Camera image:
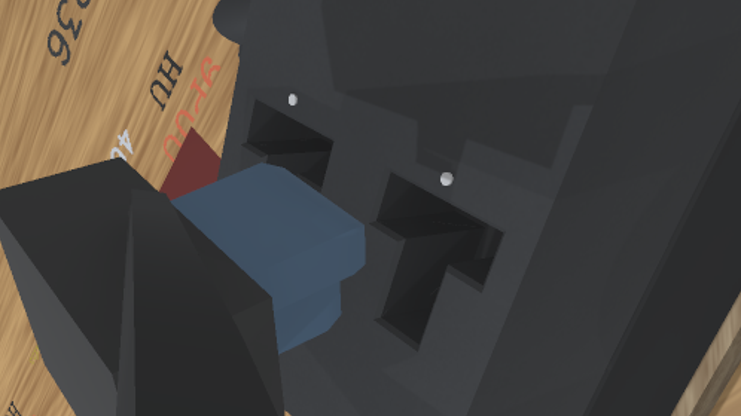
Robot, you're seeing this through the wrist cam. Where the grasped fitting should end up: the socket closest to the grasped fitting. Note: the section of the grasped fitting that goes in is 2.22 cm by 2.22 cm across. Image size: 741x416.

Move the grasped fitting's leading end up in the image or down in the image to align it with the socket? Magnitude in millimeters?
4.8 mm down
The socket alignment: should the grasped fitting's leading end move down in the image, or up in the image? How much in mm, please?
4.8 mm down
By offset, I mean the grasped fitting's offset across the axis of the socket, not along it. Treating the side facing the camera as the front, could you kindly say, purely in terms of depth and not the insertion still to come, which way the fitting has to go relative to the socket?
Toward the back
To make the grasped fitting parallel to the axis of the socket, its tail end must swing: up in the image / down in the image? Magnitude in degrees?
14.7° up
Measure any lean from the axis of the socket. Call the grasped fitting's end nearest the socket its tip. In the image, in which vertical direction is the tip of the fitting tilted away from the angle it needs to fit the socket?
Up
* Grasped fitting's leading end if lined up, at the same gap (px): (314, 286)
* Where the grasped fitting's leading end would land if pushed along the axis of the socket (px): (429, 236)
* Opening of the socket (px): (417, 268)
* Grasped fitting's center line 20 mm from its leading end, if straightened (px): (212, 267)
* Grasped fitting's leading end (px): (325, 251)
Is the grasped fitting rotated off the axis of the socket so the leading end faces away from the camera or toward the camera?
Toward
